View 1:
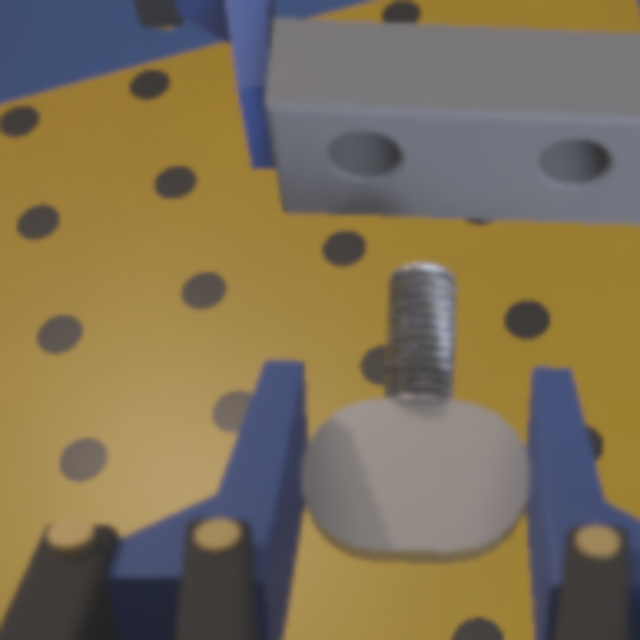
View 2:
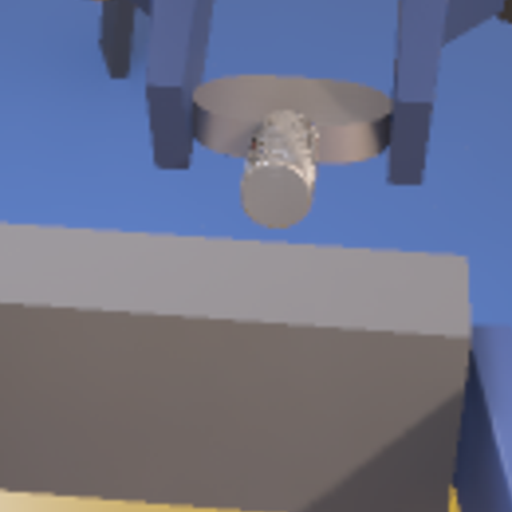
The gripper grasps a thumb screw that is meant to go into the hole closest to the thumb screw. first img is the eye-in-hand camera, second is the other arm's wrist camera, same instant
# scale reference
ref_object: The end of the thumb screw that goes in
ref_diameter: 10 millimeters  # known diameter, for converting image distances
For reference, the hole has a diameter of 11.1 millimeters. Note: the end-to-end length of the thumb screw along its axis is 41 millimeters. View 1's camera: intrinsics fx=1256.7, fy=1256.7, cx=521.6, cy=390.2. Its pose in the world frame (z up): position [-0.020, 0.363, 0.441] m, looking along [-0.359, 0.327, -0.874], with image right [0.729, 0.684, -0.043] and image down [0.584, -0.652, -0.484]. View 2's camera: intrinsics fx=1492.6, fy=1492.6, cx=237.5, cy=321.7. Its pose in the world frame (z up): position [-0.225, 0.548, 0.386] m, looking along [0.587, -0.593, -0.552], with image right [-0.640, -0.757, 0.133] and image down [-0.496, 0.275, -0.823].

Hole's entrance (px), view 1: (364, 157)
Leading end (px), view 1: (422, 278)
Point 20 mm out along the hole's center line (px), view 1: (358, 264)
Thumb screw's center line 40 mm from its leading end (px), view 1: (414, 548)
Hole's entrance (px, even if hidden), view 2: (338, 319)
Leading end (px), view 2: (275, 196)
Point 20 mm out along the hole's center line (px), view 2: (345, 236)
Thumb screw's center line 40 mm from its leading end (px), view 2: (295, 98)
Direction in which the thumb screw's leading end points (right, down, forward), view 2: [-0.10, 0.46, -0.88]
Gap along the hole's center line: 24 mm
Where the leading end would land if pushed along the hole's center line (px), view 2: (258, 293)
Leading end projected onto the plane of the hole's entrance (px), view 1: (427, 147)

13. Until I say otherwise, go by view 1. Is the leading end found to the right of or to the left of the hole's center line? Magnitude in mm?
Right, 9 mm

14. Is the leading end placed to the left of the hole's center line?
No

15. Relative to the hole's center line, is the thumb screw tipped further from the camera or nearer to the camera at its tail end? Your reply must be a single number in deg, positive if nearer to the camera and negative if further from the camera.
-6

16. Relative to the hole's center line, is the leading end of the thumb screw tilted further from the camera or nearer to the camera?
Nearer

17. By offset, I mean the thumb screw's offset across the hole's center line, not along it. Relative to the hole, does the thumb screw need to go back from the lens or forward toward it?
Back from the lens, 3 mm.

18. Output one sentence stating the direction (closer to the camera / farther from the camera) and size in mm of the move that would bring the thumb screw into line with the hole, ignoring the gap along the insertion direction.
Move it 3 mm farther from the camera.

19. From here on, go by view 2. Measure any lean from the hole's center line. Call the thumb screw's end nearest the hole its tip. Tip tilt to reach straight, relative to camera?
6° away from the camera.

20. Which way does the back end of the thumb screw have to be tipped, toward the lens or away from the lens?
Toward the lens
